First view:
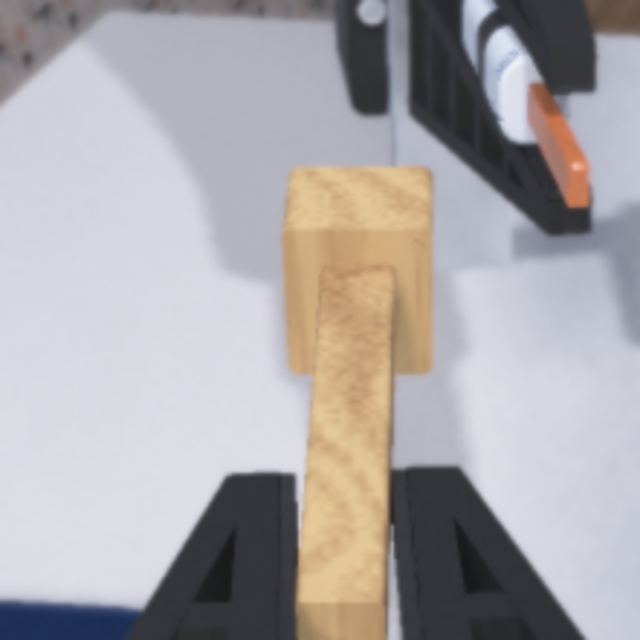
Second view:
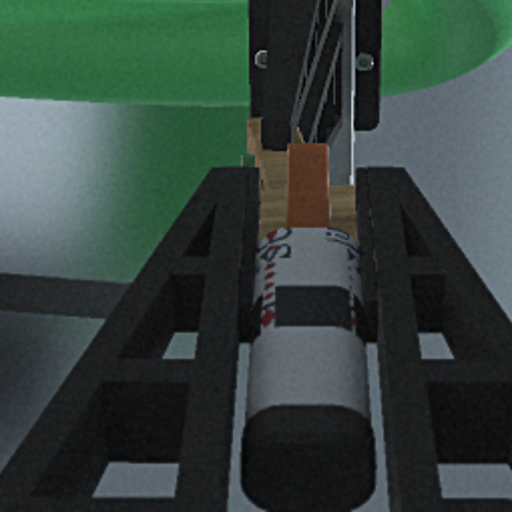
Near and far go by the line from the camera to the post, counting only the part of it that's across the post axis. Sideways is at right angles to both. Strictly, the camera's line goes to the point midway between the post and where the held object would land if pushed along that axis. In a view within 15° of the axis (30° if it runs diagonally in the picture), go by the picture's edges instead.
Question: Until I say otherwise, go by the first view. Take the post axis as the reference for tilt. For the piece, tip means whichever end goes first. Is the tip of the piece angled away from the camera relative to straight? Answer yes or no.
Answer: no
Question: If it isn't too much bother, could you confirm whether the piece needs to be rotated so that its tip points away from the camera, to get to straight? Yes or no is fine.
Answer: Yes
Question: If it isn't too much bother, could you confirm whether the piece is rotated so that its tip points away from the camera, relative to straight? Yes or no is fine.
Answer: No
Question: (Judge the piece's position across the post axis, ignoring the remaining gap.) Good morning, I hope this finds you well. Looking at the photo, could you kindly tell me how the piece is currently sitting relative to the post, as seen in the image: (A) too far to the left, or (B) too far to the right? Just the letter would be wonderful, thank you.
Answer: A
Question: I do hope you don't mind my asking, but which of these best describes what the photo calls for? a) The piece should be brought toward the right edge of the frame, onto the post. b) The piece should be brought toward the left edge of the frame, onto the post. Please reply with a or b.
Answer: a
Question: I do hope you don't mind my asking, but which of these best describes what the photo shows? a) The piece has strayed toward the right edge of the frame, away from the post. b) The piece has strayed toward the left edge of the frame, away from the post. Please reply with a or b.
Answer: b
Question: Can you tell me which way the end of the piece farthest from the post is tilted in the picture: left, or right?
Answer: Left
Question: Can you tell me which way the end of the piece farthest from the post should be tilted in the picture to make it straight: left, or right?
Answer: Right
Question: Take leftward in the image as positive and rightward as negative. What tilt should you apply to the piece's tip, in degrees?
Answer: 9.5°
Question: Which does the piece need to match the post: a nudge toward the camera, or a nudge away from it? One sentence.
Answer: It needs a nudge away from the camera.
